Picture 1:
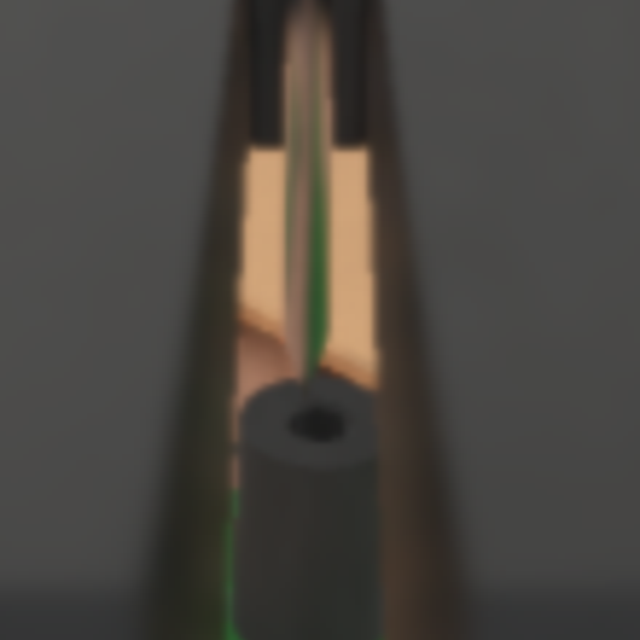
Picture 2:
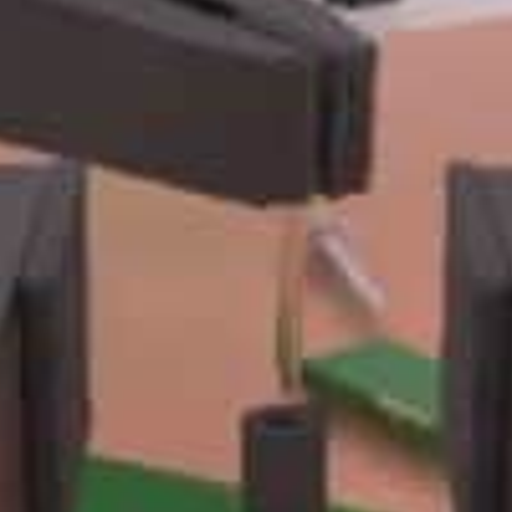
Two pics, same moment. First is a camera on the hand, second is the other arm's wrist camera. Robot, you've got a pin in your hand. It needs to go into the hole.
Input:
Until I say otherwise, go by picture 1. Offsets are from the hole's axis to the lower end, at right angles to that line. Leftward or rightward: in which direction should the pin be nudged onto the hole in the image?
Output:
Rightward

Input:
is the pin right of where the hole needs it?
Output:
no

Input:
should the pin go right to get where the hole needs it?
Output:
yes

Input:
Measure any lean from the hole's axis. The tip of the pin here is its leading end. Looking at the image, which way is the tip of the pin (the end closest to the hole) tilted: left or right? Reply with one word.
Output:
right

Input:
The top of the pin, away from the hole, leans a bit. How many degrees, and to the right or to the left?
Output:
2° to the left

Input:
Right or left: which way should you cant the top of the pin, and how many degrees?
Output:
Right, 2 degrees
